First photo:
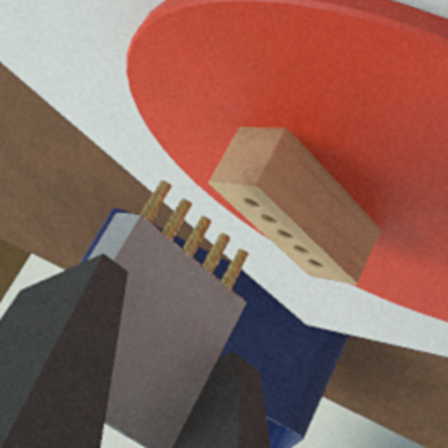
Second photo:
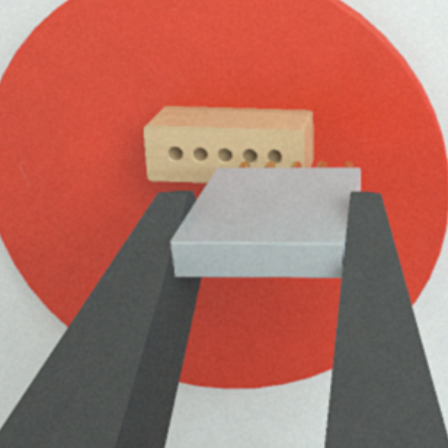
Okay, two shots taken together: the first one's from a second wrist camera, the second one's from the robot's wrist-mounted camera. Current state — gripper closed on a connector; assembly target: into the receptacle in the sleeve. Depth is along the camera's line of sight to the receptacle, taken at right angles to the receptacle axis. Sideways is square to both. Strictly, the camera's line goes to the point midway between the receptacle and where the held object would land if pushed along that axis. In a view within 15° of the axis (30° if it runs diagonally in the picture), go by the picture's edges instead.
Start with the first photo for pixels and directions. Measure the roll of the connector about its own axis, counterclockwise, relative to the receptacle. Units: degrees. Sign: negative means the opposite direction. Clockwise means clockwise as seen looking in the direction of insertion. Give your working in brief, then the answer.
Across its leading end, its midline runs from (162, 180) to (247, 254)
Matched to the receptacle, that would run from (163, 180) to (245, 254)
So it's rolled about 1° counterclockwise
Answer: 1

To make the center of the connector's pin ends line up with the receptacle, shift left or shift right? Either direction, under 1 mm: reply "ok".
right

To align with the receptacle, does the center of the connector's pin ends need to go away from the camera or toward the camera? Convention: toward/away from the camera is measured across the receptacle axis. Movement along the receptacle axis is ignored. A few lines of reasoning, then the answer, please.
The first photo: leading end at (206, 219), receptacle at (285, 235)
The second photo: leading end at (296, 165), receptacle at (224, 155)
Let g be the gap along the axis, d the offset away from the first photo's camera, and s the offset to the right in the first photo
s ≈ -13.1 mm
In the first photo it looks 3.4 mm out along the axis: 0.95 g + 0.32 d + 0.01 s = 3.4
In the second photo it looks 12.7 mm across the axis (right is positive): -0.96 d - 0.28 s = 12.7
Solving: g = 6.9 mm, d = -9.4 mm
Answer: away

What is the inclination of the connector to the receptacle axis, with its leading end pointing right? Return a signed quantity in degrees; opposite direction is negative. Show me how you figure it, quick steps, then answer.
Leading end at (206, 219)
30 mm back along its center line: (111, 389)
If it were straight, that would be at (112, 390)
The difference has a component of 1.4 px left
At about 6.76 px/mm, that's 1.4 / 6.76 = 0.2 mm
Its rear end leans asin(0.2 / 30) = 0° that way
Answer: 0
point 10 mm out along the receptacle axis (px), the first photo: (260, 285)
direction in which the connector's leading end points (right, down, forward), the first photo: [0.42, -0.80, 0.43]
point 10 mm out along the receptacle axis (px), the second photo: (210, 176)
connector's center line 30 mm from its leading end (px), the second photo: (264, 244)
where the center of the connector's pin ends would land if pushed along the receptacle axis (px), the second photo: (303, 151)
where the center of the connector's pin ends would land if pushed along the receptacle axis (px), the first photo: (225, 183)
